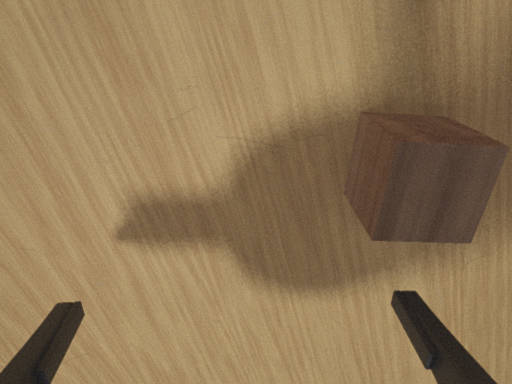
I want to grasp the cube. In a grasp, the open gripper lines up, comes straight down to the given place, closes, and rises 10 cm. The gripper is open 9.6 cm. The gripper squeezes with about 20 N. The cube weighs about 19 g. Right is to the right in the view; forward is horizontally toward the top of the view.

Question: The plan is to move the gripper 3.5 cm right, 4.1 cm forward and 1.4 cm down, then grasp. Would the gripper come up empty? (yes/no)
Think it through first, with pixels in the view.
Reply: Open fingertips: [193, 163] and [508, 158]
Their height above the table: 2.0 cm
Way in: clear.
The fingers overlap it by 1.1 cm from their tips.
Width at the pads: 3.2 cm
Once gripped, the pads press on it about 10° from head-on.
Weight: about 19 g
Center of mass: [412, 174], 0.7 cm horizontally from the middle of where it's gripped
The pads can hold that.
Answer: no

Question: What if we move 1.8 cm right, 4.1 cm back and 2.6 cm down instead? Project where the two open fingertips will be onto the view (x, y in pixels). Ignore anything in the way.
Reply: [171, 333] and [392, 324]

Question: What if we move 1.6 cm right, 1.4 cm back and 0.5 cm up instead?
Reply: [140, 352] and [439, 339]
